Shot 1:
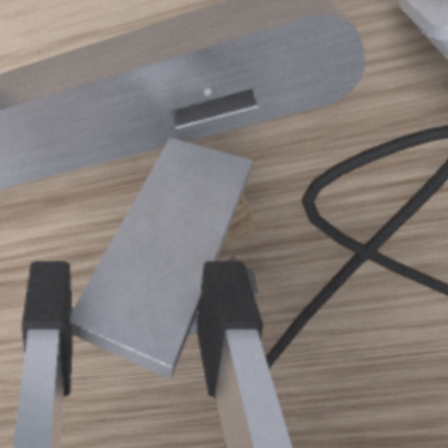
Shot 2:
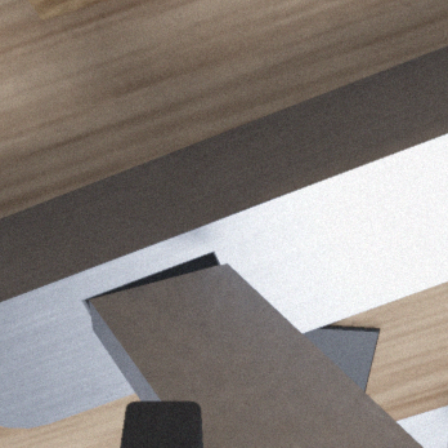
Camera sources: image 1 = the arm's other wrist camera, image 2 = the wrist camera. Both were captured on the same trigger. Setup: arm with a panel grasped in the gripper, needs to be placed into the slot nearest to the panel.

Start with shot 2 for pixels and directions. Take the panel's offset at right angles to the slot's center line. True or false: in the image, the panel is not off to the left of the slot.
True
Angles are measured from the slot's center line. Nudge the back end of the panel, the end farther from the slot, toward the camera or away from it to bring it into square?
Away from it
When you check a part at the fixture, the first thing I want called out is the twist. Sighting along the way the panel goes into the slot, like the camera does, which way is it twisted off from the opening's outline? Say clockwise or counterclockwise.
clockwise
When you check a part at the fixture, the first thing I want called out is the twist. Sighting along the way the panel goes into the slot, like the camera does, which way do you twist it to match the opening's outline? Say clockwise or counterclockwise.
counterclockwise
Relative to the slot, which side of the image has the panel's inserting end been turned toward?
Left
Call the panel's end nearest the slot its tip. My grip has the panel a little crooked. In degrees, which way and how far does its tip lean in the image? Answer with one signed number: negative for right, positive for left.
20.6°
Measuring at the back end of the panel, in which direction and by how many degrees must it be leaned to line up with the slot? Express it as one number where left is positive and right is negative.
+20.6°
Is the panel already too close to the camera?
Yes
